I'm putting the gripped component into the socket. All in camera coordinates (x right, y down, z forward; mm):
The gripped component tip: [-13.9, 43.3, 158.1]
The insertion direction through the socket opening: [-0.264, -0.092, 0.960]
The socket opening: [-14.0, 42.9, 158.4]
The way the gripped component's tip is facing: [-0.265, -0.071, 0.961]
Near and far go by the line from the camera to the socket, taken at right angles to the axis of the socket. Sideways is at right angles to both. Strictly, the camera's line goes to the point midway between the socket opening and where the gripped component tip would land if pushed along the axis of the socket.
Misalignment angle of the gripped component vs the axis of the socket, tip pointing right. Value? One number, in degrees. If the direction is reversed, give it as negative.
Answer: -1
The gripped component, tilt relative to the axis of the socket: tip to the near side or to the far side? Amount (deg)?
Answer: 1° to the far side
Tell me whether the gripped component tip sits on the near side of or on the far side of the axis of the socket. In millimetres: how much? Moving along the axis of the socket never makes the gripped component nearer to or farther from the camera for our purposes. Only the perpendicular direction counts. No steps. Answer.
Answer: 0.3 mm to the far side
